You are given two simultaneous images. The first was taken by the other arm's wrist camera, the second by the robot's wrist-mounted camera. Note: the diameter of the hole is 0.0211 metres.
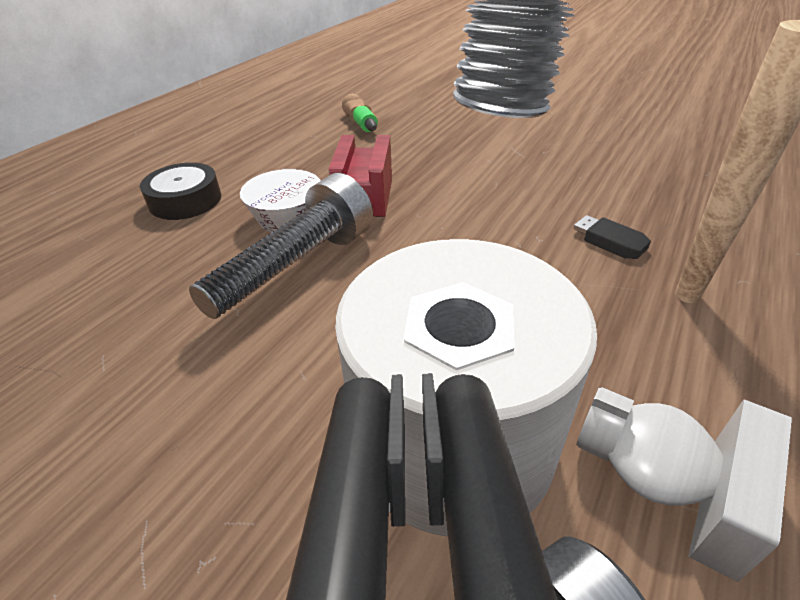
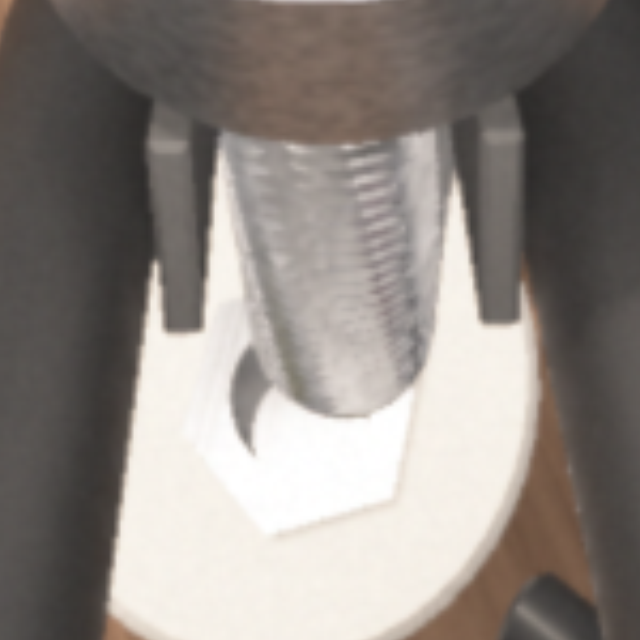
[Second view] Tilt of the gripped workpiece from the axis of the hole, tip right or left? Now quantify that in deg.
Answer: 0.1° right
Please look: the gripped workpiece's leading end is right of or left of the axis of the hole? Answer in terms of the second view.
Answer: right
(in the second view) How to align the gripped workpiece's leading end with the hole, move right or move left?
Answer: left
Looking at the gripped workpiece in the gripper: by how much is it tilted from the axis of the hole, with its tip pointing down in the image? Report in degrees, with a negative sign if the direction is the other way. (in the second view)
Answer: 9.6
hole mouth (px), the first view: [460, 321]
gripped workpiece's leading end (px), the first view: [499, 104]
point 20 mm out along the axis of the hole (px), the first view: [463, 267]
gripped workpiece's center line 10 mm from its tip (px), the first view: [511, 49]
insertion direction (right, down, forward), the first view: [0.03, 0.75, 0.66]
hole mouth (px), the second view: [301, 396]
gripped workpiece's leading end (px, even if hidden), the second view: [342, 324]
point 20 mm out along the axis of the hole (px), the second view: [296, 379]
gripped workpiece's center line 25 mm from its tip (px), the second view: [339, 237]
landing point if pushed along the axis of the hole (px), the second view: [345, 392]
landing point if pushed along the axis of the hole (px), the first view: [476, 332]
